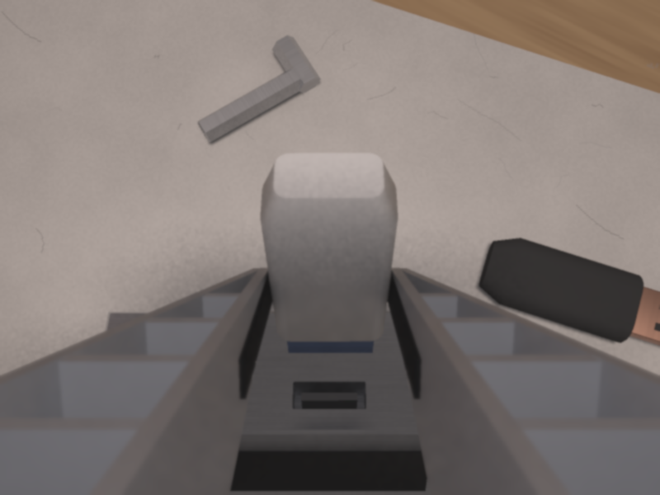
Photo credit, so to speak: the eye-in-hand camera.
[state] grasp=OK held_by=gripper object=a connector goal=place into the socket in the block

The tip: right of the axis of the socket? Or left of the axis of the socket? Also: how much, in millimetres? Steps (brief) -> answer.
Tip at [330, 339], socket at [329, 395]
Gap along the axis ≈ 28.2 mm
Pushed straight in, it lands at [330, 395]
Its miss has a component of 1.3 px right
Scale that way ≈ 4.58 px/mm
Offset = 1.3 / 4.58 = 0.3 mm
Answer: Right, 0.3 mm

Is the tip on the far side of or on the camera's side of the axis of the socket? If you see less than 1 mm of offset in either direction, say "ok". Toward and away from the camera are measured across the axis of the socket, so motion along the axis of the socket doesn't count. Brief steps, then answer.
Tip at [330, 339], socket at [329, 395]
Gap along the axis ≈ 28.2 mm
Pushed straight in, it lands at [330, 395]
Its miss has a component of 0.7 px towards the camera
Scale that way ≈ 4.36 px/mm
Offset = 0.7 / 4.36 = 0.2 mm
Answer: ok

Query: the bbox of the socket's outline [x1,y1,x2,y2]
[292, 381, 366, 409]

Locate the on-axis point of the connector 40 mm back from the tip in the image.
[329, 211]

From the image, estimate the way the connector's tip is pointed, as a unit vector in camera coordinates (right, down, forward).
[0.01, 0.55, 0.84]

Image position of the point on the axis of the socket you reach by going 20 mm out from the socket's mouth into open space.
[329, 357]
